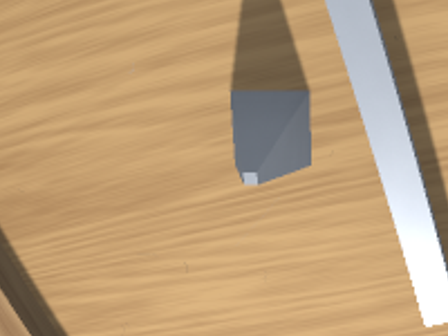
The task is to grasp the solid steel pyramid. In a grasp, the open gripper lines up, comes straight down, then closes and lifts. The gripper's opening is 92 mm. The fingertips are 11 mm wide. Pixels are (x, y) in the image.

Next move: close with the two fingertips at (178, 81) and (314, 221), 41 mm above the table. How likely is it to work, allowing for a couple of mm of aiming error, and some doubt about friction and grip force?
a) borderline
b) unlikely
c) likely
a
